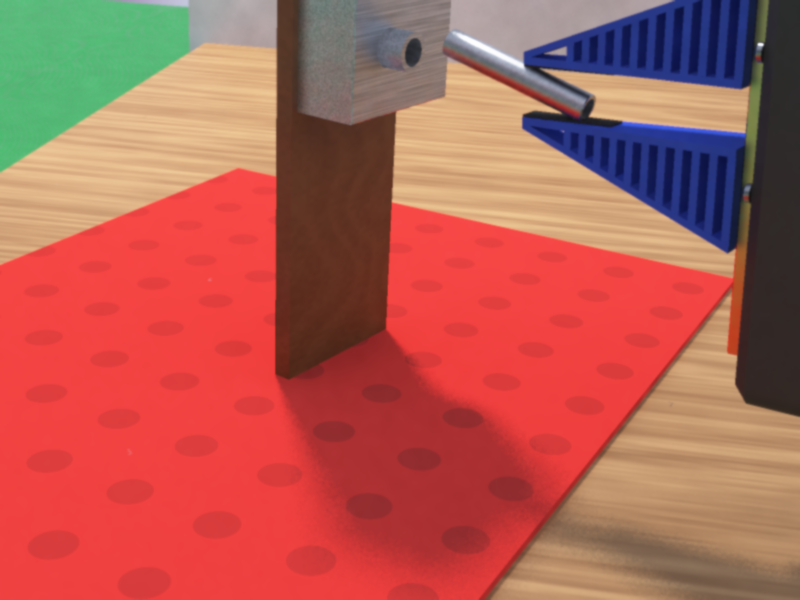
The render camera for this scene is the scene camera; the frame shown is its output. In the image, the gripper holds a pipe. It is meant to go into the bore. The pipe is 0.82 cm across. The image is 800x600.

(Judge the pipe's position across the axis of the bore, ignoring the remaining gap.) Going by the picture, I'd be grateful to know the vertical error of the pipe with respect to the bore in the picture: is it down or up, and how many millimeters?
Up, 4.9 mm
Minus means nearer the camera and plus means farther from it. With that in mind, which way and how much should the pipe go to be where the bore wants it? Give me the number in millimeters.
-2.5 mm
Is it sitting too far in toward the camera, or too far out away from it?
Too far out away from it
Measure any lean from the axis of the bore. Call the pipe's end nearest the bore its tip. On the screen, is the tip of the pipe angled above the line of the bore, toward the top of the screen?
Yes
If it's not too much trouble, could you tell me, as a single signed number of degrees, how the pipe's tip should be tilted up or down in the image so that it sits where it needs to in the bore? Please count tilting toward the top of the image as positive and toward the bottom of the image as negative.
-13°
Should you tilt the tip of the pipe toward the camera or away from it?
away
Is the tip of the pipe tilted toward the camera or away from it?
toward
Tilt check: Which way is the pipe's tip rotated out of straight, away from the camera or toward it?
The tip is rotated 4° toward the camera.
